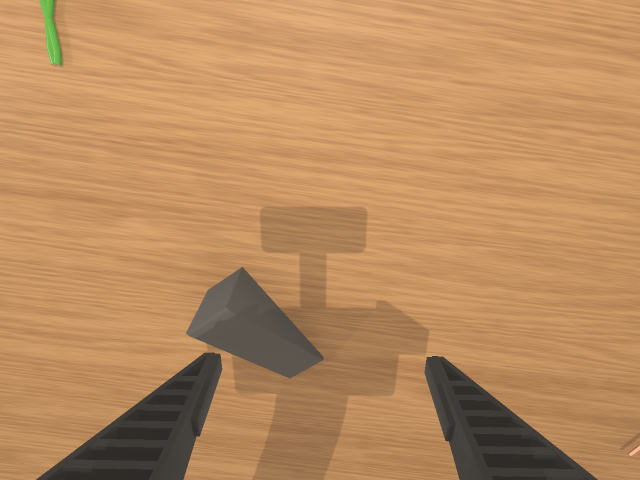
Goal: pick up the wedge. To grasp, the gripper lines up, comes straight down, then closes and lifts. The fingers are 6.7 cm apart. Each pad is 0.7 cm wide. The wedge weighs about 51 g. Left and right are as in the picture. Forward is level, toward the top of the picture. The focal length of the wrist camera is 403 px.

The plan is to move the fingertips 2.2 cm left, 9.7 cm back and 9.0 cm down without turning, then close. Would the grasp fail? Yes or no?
Yes

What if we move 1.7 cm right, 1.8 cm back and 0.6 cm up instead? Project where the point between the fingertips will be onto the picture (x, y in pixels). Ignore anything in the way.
(374, 416)

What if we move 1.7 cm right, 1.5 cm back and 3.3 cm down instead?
(365, 337)

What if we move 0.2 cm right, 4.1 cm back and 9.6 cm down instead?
(327, 304)

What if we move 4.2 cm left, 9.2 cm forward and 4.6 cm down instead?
(201, 55)

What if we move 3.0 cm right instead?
(415, 363)

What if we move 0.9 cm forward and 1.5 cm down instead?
(323, 312)

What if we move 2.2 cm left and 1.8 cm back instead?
(260, 402)

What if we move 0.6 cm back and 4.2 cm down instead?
(323, 307)
